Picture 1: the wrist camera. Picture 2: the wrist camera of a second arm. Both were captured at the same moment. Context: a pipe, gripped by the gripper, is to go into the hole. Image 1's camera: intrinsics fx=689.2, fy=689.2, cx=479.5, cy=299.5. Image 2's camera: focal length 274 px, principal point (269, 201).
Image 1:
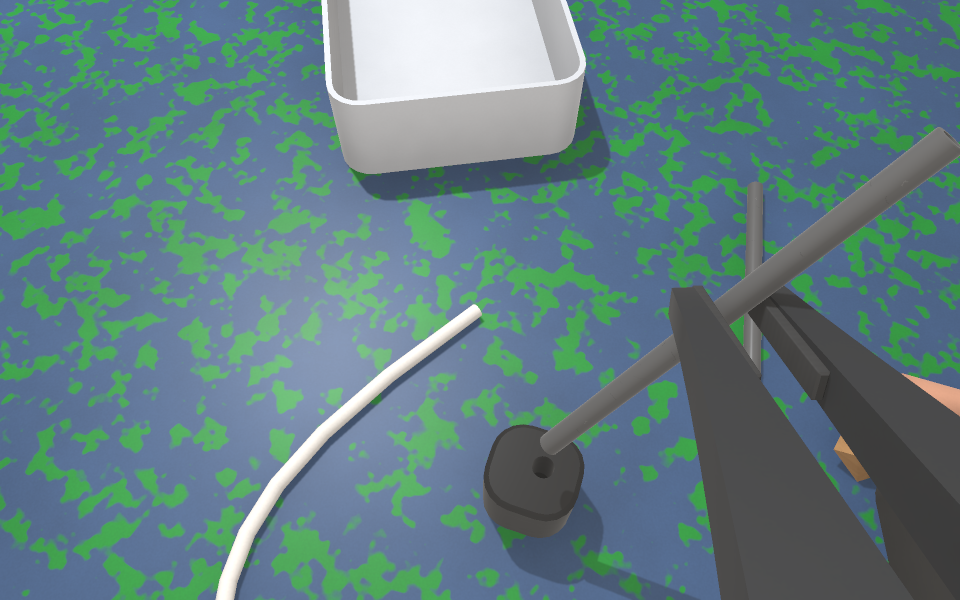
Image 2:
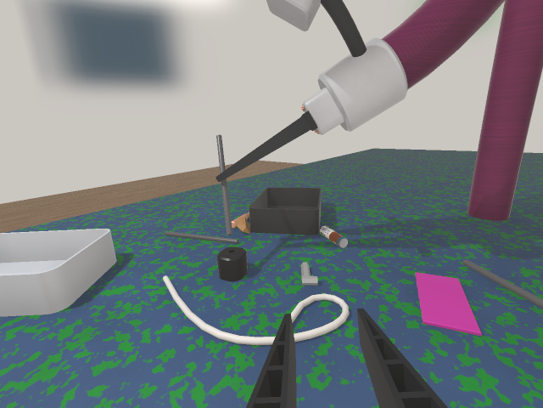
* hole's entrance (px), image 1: (543, 467)
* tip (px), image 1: (548, 444)
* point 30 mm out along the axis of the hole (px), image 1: (552, 435)
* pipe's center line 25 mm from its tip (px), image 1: (603, 403)
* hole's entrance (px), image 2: (231, 251)
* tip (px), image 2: (229, 234)
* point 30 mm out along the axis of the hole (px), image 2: (229, 226)
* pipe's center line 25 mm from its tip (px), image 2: (227, 212)
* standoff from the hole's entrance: 19.9 mm
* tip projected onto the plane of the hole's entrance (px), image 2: (231, 251)
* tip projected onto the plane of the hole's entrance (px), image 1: (543, 465)
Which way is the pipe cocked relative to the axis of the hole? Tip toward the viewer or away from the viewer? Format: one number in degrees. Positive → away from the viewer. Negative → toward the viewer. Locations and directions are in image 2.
-34
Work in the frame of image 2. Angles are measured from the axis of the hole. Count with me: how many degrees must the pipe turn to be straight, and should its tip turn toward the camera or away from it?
34 degrees, away from the camera.
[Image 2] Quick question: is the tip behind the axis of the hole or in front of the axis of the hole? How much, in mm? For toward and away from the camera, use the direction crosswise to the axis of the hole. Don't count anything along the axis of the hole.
0.3 mm behind
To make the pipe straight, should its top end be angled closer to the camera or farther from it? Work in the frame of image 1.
It should be angled closer to the camera.
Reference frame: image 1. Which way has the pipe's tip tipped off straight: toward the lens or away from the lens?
Toward the lens, by 22°.
